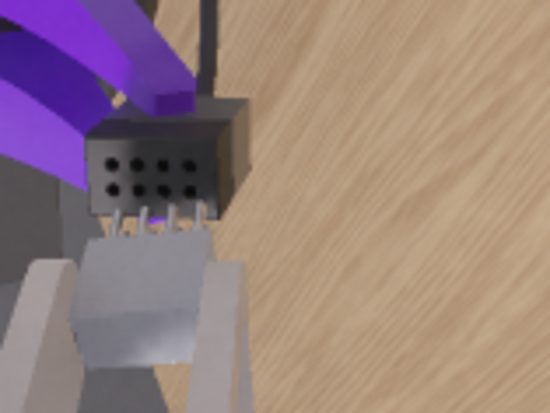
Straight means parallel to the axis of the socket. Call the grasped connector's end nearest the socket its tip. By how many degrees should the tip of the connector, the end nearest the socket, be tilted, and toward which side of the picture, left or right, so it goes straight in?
6.5° to the right
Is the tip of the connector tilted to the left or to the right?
The tip is tilted to the left.
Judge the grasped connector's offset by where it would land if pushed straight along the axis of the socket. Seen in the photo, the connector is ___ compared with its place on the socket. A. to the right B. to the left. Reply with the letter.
A
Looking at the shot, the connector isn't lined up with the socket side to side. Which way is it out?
Right
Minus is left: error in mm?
3.3 mm
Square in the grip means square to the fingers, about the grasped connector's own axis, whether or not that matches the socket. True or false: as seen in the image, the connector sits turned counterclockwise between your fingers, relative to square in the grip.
True
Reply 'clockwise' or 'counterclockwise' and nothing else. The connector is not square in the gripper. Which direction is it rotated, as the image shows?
counterclockwise
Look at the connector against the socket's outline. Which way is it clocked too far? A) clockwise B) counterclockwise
B
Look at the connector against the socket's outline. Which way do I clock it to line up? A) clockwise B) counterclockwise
A
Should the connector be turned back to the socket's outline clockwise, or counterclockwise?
clockwise
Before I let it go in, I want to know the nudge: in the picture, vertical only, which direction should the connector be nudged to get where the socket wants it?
Up
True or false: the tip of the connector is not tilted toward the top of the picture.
False
